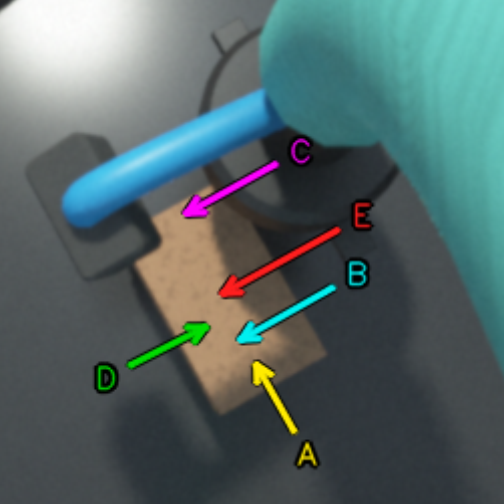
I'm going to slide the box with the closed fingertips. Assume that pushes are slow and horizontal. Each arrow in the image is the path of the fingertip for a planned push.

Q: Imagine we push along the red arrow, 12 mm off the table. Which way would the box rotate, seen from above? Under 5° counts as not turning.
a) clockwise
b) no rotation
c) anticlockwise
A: b

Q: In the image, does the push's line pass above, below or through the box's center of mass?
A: Through it

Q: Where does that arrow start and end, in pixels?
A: From (337, 230) to (223, 293)
